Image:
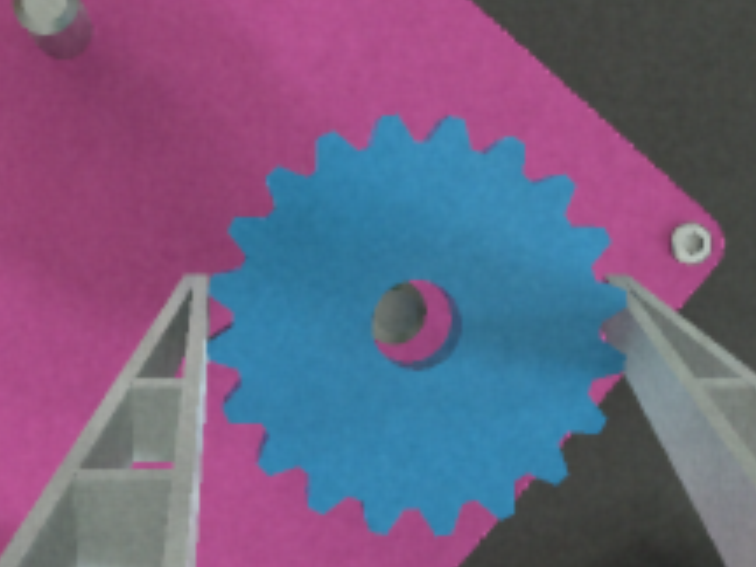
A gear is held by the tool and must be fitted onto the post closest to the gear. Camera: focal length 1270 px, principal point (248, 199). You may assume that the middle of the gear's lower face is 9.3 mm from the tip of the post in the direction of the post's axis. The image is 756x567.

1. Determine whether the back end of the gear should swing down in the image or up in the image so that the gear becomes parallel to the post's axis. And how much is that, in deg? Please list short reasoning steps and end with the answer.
Leading end at (408, 319)
10 mm back along its center line: (419, 326)
If it were straight, that would be at (423, 325)
The difference has a component of 1.8 px down in the image
At about 9.02 px/mm, that's 1.8 / 9.02 = 0.2 mm
Its back end leans asin(0.2 / 10) = 1° that way, so its leading end points up in the image
Final answer: 1 degree up
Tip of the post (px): (395, 312)
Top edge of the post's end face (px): (395, 290)
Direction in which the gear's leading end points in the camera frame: [0.00, 0.01, 1.00]
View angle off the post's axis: 10 degrees
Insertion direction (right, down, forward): [-0.05, 0.03, 1.00]
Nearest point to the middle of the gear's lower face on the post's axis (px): (408, 316)
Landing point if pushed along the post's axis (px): (395, 314)
